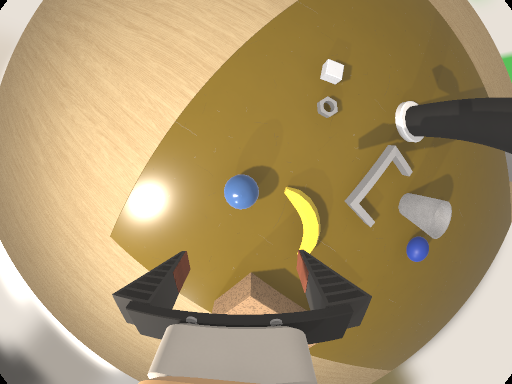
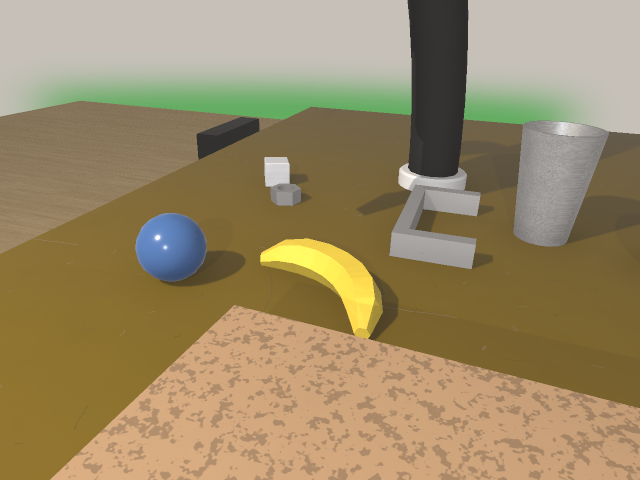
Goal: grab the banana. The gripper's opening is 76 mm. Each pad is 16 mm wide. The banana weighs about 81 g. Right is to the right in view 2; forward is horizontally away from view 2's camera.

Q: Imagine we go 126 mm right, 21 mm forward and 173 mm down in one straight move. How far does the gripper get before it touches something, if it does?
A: All the way
